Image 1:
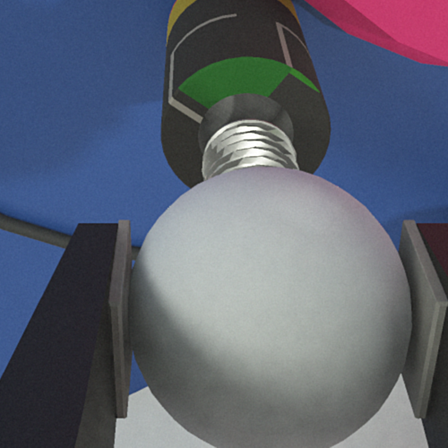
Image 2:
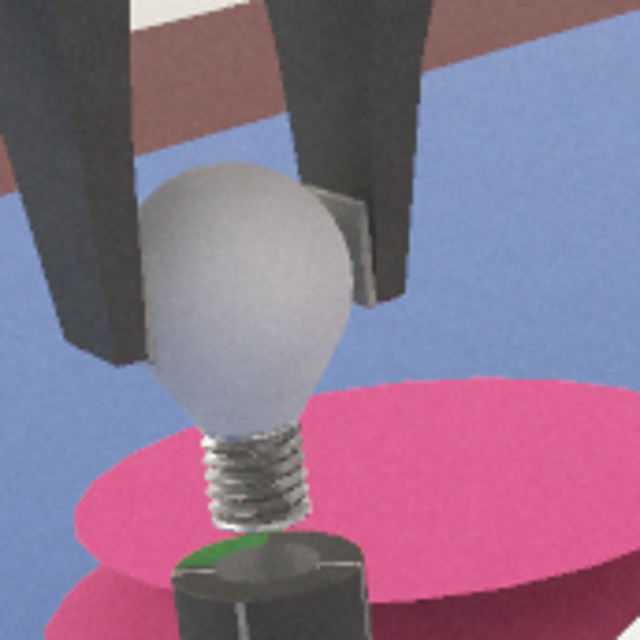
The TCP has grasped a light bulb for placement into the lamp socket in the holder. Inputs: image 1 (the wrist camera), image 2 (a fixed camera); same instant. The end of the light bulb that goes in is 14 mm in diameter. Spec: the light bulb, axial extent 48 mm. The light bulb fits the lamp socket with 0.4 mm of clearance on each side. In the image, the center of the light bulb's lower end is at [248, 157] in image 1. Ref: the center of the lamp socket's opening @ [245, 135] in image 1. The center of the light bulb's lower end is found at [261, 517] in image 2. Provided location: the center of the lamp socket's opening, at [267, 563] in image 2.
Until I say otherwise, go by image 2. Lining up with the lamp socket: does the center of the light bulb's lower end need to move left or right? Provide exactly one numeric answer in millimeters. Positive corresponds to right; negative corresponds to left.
0.0
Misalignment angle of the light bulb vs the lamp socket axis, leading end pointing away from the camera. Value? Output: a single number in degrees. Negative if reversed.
0.0
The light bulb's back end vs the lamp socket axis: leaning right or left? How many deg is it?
0.0°
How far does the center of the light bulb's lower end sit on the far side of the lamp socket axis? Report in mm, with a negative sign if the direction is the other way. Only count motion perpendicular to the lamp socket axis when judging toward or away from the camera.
0.1
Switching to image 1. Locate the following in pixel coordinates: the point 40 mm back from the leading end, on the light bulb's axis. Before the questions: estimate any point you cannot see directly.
[273, 358]
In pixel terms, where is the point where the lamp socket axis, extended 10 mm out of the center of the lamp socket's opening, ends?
[250, 170]
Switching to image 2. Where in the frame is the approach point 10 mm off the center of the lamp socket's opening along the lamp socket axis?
[258, 493]
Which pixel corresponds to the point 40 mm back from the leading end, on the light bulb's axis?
[225, 225]
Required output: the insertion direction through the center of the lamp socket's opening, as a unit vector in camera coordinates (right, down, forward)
[0.10, 0.90, 0.43]
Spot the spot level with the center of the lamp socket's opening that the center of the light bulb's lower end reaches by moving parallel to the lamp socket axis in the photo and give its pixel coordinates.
[267, 562]
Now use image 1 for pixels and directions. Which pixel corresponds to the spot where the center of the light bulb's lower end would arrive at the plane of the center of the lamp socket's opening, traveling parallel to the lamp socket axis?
[245, 135]
